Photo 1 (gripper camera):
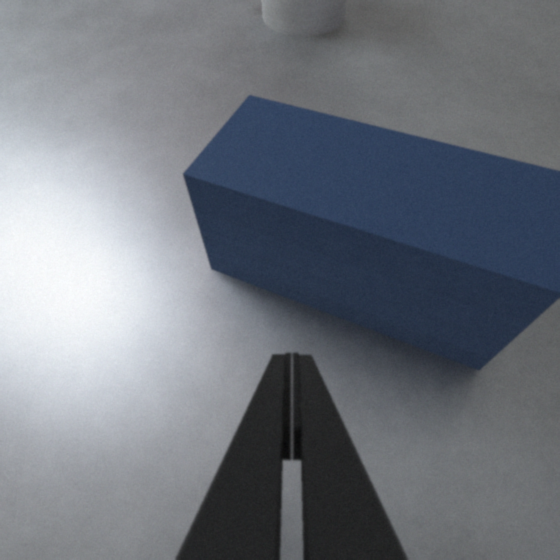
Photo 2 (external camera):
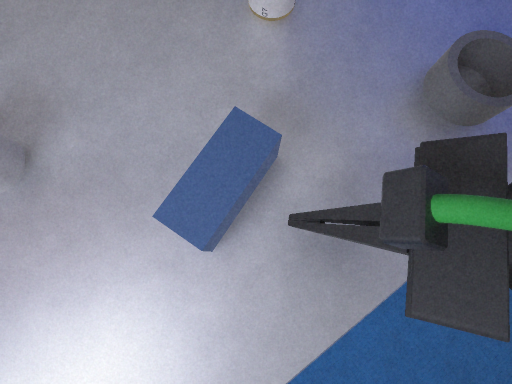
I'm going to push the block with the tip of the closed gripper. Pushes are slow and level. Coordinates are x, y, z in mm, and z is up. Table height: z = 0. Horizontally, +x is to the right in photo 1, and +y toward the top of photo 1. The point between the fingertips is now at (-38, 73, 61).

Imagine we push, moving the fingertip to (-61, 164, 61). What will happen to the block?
It slides, and turns clockwise by about 15° (seen from above).

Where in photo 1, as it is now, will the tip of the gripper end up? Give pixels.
(233, 159)

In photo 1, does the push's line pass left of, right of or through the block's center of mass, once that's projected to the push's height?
Left of it

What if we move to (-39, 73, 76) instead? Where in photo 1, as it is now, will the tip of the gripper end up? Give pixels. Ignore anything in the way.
(287, 345)
